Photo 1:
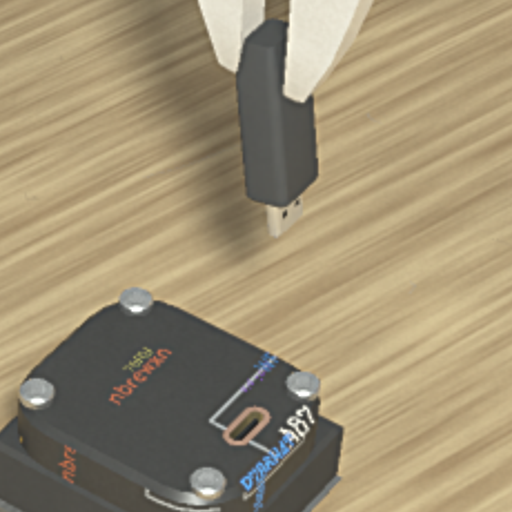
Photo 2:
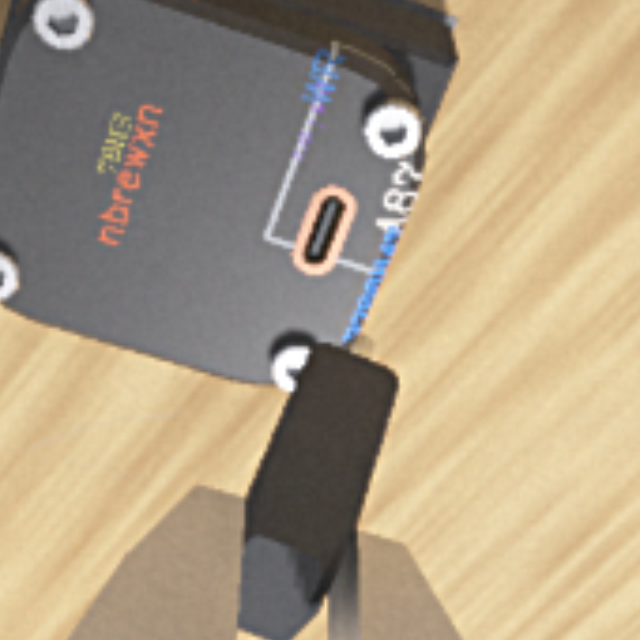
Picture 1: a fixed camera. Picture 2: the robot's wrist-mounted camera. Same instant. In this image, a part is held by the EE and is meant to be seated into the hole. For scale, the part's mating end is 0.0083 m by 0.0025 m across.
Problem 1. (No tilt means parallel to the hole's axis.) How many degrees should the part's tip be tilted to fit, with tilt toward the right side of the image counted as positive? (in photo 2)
-10°
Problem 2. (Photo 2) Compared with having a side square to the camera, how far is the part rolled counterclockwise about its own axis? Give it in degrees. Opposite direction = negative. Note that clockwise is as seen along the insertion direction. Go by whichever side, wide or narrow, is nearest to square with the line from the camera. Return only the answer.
-2
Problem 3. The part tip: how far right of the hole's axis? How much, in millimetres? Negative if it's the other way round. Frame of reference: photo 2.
1.9
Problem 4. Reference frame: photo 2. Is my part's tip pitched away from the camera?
Yes.
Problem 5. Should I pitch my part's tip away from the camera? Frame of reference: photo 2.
No.
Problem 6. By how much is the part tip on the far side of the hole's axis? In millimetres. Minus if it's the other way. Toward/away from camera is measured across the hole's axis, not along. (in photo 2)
-5.3
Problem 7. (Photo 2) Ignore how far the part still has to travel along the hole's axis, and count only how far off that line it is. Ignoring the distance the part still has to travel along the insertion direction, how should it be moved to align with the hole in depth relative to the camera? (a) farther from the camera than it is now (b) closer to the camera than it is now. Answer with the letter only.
a
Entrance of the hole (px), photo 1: [246, 426]
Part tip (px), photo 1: [285, 223]
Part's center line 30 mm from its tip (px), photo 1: [272, 62]
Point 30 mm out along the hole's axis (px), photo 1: [262, 293]
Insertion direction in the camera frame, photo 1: [-0.05, 0.68, 0.73]
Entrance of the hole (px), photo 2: [323, 231]
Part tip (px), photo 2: [349, 373]
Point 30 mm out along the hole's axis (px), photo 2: [328, 366]
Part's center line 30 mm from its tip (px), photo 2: [284, 552]
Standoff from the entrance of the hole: 40.9 mm
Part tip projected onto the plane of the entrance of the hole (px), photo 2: [339, 184]
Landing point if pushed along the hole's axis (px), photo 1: [263, 407]
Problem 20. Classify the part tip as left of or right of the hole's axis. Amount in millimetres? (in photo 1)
Right, 2.4 mm
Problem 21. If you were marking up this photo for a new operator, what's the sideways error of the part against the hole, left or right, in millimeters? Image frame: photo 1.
Right, 2.4 mm
